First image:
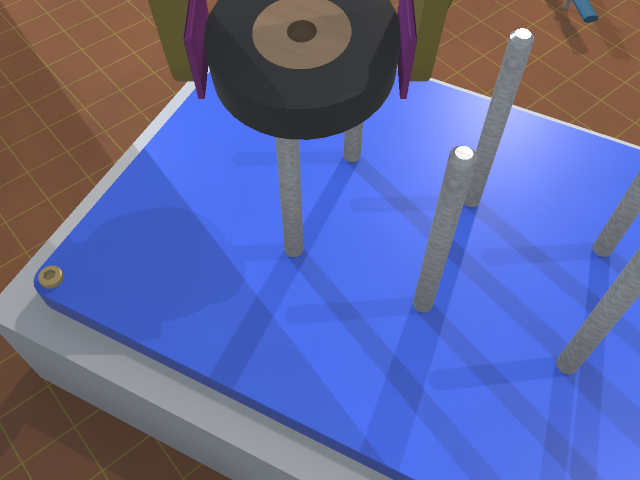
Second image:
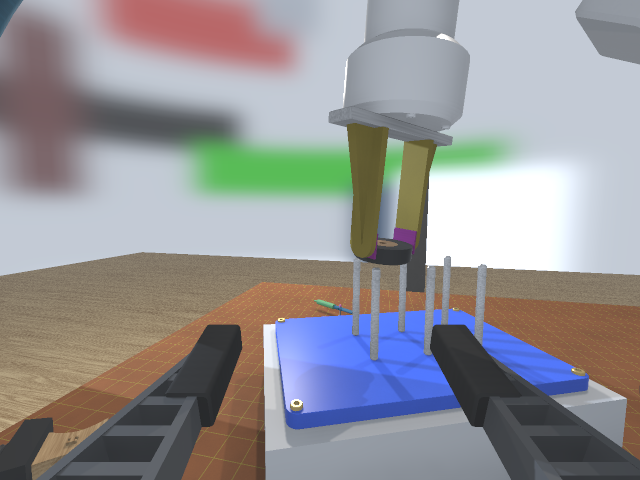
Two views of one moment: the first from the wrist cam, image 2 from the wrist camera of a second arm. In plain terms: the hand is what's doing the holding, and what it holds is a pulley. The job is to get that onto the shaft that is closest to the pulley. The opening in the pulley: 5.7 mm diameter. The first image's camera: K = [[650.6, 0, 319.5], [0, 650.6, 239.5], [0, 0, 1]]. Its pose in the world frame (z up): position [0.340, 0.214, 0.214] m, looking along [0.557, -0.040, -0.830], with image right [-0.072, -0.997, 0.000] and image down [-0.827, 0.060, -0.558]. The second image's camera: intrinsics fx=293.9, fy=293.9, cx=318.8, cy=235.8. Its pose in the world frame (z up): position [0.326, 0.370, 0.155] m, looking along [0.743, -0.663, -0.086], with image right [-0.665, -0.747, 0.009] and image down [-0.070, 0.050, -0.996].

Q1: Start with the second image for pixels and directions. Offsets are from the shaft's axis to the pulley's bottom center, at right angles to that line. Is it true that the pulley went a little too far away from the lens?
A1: Yes

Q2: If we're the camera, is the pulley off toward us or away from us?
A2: away from us

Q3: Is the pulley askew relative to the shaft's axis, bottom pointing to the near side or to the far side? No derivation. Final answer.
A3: Far side

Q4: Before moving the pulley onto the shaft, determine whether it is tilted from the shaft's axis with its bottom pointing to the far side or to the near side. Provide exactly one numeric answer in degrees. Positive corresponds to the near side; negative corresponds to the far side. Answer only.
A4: -5

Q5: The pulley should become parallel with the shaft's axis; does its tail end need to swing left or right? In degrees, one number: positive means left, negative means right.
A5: 4

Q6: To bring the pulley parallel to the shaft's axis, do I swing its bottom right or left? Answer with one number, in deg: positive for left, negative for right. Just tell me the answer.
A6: -4
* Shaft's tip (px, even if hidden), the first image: (284, 89)
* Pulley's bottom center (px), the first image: (304, 67)
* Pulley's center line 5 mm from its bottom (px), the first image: (303, 49)
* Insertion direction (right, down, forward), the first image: [0.00, 0.56, 0.83]
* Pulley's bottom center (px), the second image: (381, 257)
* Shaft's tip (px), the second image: (376, 267)
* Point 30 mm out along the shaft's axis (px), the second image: (377, 222)
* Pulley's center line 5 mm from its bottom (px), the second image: (382, 250)
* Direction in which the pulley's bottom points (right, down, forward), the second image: [-0.06, 0.98, 0.19]
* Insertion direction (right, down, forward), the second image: [-0.01, 1.00, 0.09]
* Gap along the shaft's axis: 6.6 mm
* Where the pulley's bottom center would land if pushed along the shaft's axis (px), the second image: (381, 267)
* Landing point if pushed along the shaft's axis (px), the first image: (304, 91)

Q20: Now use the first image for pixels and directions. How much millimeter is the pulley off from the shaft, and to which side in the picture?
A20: 4.3 mm to the right
